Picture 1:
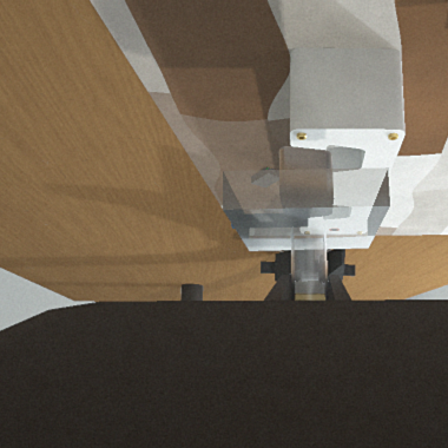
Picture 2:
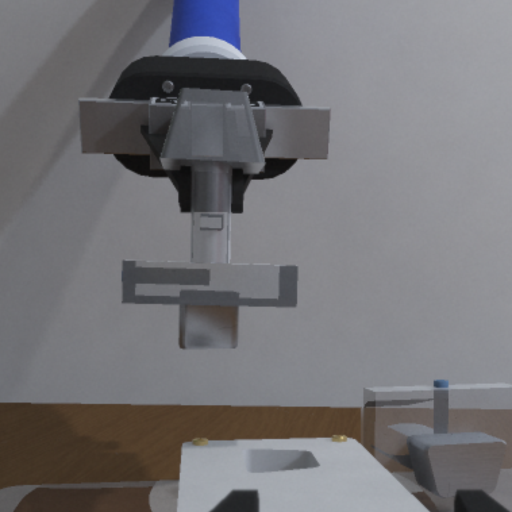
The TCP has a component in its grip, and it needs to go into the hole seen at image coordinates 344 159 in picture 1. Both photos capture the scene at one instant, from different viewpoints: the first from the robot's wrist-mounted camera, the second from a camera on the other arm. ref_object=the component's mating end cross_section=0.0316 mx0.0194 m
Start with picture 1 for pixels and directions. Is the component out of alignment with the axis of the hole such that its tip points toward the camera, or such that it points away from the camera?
toward
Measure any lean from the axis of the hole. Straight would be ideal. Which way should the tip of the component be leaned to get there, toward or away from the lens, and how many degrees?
Away from the lens, 2°
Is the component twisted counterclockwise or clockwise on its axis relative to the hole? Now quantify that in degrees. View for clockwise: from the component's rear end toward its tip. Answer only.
0 degrees
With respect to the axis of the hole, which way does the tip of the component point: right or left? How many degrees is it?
left, 1 degree
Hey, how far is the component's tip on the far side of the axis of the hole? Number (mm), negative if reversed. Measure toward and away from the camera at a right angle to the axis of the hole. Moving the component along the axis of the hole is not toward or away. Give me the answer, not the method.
-56.0
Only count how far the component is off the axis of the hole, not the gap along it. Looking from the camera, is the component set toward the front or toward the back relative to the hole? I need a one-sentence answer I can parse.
It is set toward the front.
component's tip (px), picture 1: (306, 163)
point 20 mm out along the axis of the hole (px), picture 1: (345, 195)
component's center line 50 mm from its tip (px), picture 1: (309, 290)
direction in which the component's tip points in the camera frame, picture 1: [-0.03, -0.99, 0.17]
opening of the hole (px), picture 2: (280, 459)
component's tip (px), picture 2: (208, 344)
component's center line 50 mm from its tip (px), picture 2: (211, 196)
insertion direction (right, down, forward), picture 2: [0.00, 1.00, 0.05]
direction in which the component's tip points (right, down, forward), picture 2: [-0.03, 1.00, 0.07]
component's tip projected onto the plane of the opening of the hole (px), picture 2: (208, 427)
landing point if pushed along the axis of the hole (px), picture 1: (306, 97)
